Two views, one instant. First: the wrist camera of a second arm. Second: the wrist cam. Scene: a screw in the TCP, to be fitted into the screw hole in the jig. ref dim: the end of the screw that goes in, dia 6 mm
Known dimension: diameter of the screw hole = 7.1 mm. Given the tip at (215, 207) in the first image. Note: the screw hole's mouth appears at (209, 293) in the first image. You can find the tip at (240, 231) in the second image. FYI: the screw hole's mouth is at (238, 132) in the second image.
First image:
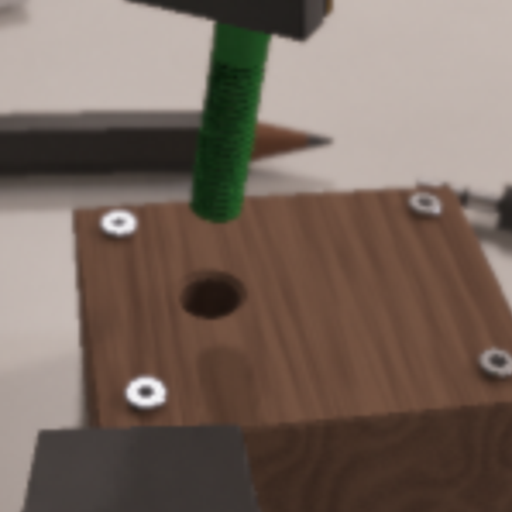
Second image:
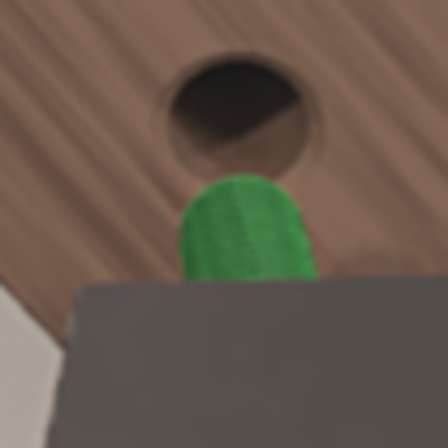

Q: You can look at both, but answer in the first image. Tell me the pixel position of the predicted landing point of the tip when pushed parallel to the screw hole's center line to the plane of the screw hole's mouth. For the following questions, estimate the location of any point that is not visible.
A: (212, 291)

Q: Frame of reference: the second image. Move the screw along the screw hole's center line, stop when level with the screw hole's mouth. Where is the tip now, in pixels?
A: (238, 123)

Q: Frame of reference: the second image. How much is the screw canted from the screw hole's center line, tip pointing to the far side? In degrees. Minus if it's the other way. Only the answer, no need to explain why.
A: 2

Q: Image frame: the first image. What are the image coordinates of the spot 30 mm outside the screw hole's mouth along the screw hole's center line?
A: (217, 69)

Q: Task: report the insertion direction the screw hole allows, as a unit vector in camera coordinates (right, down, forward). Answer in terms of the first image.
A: [0.00, 0.70, 0.71]

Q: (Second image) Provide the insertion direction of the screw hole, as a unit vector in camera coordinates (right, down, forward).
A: [-0.04, -0.42, 0.91]

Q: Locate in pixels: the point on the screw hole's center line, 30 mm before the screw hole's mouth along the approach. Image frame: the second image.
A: (243, 437)

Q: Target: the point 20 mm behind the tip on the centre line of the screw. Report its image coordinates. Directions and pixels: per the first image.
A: (239, 51)

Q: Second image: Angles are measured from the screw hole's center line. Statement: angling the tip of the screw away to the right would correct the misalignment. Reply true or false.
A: true

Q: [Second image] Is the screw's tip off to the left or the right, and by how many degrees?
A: The left, 5°

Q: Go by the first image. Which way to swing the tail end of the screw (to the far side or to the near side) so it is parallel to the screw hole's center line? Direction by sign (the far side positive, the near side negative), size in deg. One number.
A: 0

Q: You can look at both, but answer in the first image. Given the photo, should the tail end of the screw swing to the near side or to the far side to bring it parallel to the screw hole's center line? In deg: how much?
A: 0°

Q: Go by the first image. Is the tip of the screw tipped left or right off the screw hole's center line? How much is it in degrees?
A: left, 5°

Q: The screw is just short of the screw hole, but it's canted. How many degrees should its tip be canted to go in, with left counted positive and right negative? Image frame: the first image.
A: -5°
